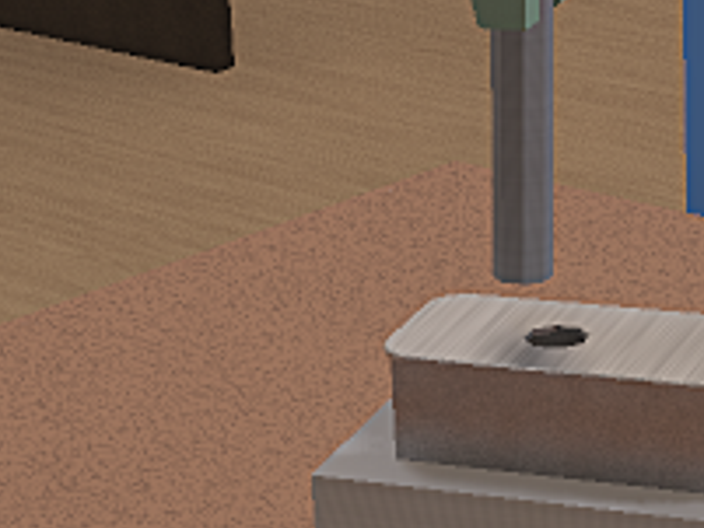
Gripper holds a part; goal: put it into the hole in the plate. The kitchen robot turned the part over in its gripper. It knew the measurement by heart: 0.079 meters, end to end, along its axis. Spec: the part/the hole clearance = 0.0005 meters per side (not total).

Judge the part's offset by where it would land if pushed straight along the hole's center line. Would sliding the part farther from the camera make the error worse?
Yes
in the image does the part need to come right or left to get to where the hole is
right
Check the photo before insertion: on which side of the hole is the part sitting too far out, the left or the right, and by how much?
The left, 7 mm
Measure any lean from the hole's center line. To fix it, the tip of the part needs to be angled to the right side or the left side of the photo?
It needs to be angled to the right side.
